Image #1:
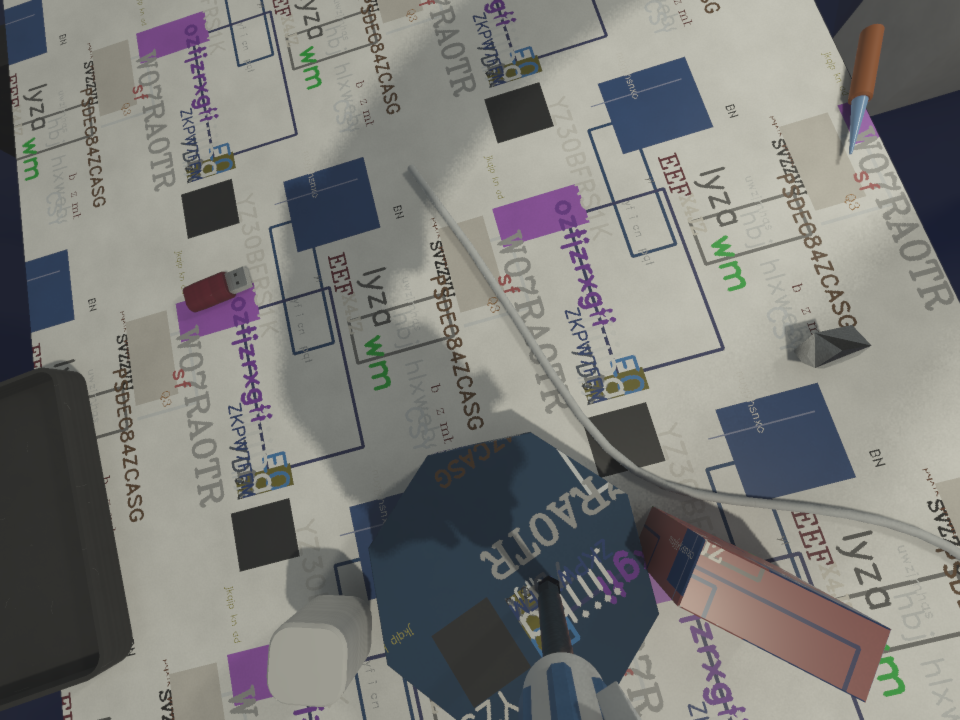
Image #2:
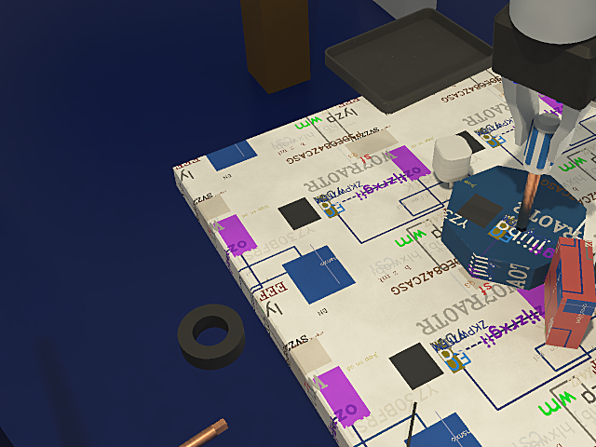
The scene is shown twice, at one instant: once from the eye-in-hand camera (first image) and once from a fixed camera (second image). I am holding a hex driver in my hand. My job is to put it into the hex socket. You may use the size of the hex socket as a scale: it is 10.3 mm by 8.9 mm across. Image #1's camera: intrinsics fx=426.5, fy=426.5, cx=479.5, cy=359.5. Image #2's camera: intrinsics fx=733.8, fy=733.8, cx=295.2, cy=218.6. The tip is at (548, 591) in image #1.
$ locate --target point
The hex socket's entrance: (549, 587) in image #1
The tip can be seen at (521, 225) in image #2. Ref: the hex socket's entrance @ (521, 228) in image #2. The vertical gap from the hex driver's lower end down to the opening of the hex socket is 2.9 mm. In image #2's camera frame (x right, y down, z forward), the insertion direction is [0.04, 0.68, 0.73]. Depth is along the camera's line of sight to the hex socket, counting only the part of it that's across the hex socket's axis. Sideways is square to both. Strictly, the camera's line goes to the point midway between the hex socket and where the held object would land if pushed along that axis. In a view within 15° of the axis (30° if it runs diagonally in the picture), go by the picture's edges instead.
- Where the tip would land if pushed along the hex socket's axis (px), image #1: (547, 589)
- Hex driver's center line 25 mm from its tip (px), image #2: (526, 205)

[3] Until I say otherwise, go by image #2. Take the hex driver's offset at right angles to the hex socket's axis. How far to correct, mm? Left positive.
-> -0.8 mm

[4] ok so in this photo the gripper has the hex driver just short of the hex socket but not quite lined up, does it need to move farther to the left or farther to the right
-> farther to the right
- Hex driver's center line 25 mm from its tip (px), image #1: (552, 618)
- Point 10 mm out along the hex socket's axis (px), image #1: (550, 597)

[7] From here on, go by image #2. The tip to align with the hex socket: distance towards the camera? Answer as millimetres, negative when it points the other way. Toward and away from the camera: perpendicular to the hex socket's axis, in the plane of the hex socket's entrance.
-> 0.3

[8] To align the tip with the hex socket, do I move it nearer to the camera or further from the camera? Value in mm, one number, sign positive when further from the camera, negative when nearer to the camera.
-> -0.3

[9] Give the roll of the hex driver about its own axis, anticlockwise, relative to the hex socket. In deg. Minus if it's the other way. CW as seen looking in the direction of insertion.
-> -2.0
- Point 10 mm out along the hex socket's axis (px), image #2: (523, 220)
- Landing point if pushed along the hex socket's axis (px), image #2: (520, 227)

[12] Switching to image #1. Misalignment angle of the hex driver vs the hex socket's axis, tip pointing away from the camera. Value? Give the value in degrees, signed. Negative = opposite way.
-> -0.1
